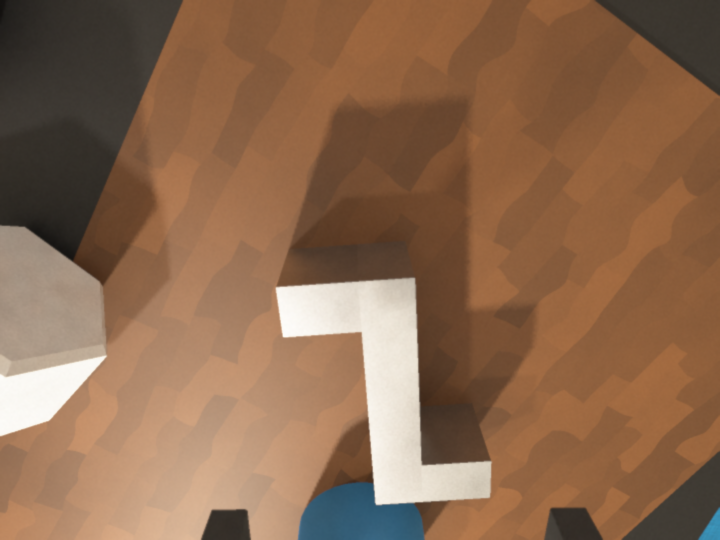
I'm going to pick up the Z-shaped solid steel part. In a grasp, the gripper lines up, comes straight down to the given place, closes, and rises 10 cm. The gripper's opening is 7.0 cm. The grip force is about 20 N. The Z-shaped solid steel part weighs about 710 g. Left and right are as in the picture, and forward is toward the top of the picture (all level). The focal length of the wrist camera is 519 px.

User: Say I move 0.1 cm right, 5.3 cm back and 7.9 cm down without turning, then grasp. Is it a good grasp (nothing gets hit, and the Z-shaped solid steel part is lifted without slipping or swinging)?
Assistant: No
